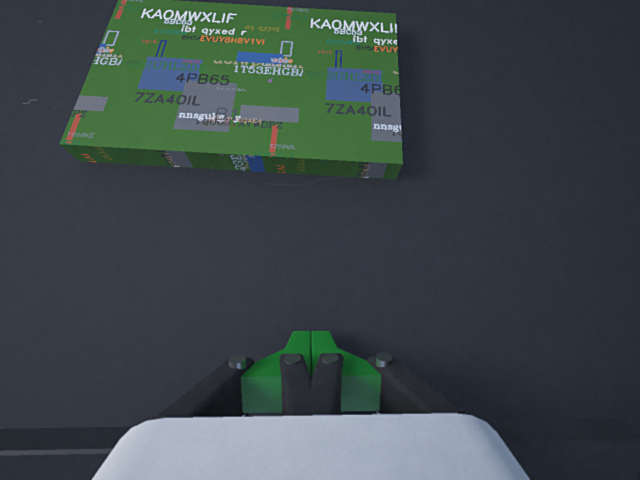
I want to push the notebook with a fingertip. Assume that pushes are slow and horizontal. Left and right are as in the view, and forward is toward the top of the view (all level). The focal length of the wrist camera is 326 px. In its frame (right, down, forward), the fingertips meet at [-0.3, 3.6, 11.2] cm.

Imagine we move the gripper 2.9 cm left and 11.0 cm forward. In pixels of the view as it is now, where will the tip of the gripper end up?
[251, 96]

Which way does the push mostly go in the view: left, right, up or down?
up

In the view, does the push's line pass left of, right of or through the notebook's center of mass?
Through it

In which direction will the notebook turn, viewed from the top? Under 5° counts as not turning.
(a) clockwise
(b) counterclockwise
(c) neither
c
